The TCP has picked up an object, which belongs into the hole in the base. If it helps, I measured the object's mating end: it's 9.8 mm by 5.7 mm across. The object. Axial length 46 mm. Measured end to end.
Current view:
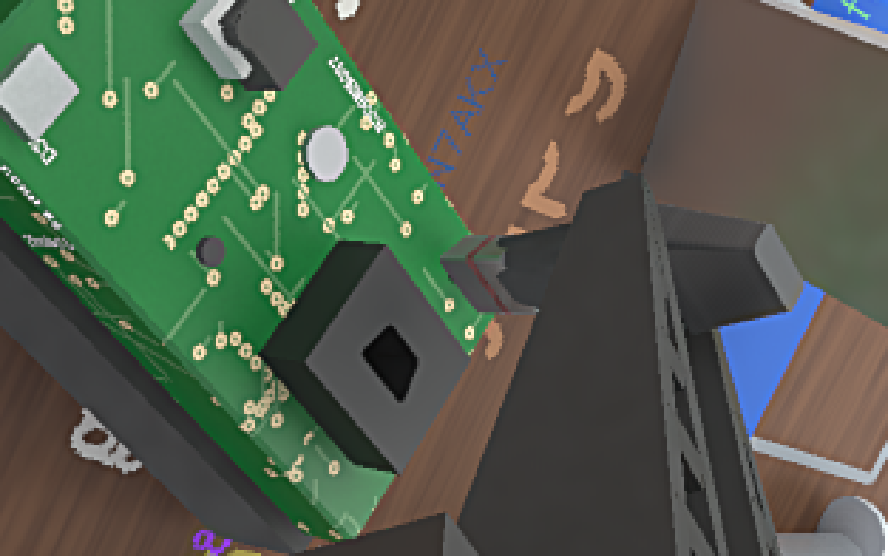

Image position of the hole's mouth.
(393, 360)
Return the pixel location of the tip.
(469, 271)
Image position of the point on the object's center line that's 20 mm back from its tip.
(593, 270)
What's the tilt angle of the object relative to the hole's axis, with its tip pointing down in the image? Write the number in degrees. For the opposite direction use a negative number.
4
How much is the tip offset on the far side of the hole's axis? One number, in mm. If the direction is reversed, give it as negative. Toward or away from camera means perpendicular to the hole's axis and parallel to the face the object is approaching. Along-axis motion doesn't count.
0.1
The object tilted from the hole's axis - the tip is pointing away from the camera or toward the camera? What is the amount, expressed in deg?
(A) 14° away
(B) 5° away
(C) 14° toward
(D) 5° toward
B
